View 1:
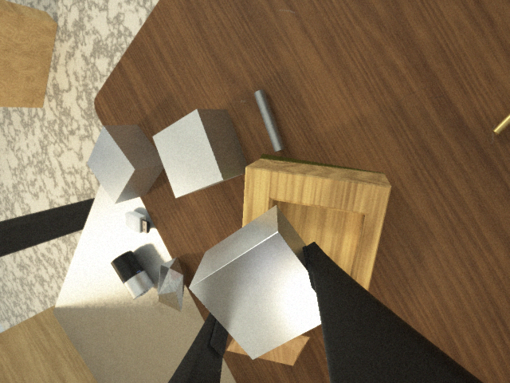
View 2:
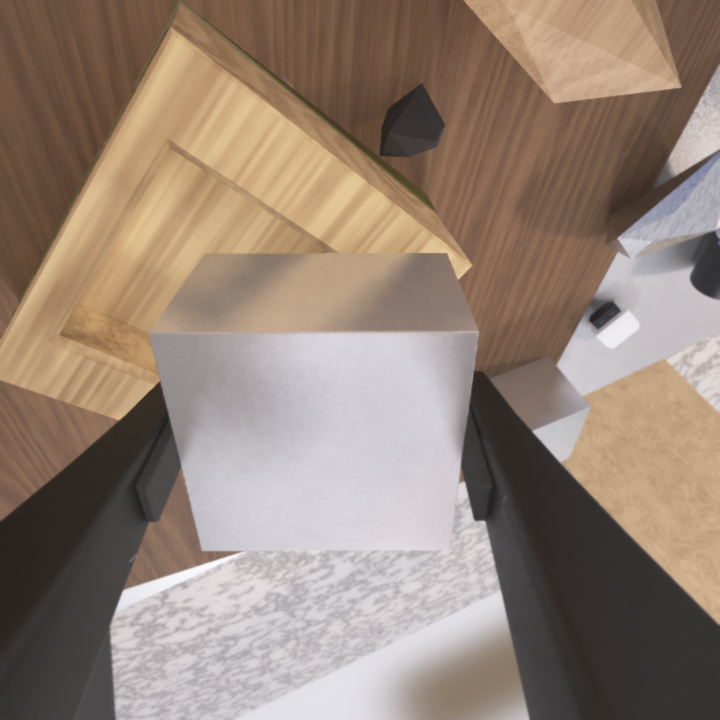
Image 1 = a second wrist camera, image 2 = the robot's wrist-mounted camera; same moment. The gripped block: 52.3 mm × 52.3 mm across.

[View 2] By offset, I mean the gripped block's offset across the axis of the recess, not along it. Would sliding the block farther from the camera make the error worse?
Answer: Yes

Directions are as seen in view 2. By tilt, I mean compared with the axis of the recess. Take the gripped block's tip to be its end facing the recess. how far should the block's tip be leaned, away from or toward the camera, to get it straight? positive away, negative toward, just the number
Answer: -9°

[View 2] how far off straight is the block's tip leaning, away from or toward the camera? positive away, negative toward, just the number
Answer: +9°
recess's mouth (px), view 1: [311, 249]
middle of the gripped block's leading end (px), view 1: [265, 261]
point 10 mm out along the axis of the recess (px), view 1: [308, 257]
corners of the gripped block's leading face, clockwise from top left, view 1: [205, 251], [276, 204], [326, 271], [256, 311]
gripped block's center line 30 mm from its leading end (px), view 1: [264, 293]
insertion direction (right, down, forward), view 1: [0.31, -0.27, 0.91]
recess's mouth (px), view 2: [219, 311]
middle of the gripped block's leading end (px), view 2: [330, 356]
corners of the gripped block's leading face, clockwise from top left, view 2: [205, 253], [446, 252], [430, 439], [236, 439]
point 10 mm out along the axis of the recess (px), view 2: [219, 336]
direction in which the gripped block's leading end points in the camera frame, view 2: [0.00, -0.52, 0.85]
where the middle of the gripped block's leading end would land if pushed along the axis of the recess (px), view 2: [323, 330]
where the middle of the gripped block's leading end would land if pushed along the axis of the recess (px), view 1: [270, 253]
